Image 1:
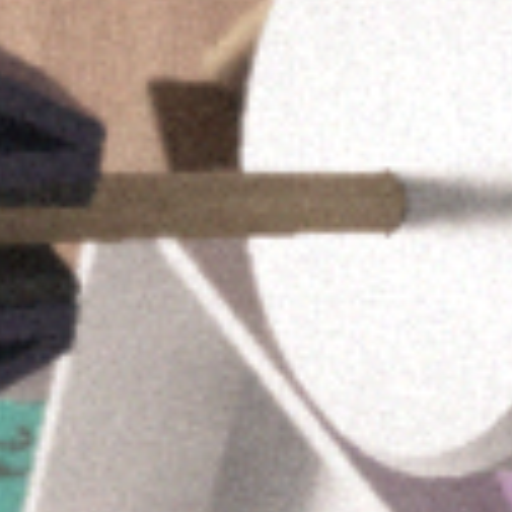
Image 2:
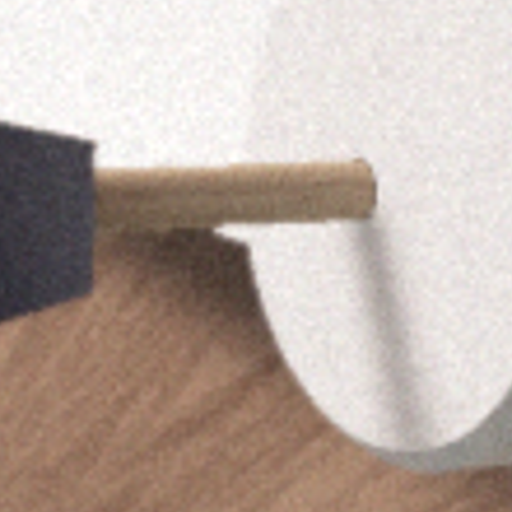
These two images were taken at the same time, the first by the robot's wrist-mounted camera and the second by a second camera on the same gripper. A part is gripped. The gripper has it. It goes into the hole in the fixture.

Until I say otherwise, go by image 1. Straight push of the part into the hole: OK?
Yes. It's lined up and straight, so slide it straight in.
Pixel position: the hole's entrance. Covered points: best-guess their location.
[386, 202]
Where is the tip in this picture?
[385, 201]
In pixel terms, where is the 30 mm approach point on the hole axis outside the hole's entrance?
[40, 208]
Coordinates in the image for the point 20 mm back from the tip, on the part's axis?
[161, 206]
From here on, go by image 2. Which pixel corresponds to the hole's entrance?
[358, 189]
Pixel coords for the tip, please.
[357, 190]
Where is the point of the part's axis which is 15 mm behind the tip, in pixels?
[202, 196]
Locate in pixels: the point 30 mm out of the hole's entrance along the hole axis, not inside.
[35, 201]
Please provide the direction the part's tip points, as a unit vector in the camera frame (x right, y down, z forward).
[0.94, -0.03, 0.33]
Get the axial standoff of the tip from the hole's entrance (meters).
0.0002
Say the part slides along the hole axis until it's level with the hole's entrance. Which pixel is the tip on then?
[359, 190]
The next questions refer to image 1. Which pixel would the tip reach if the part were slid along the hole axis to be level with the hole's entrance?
[386, 201]
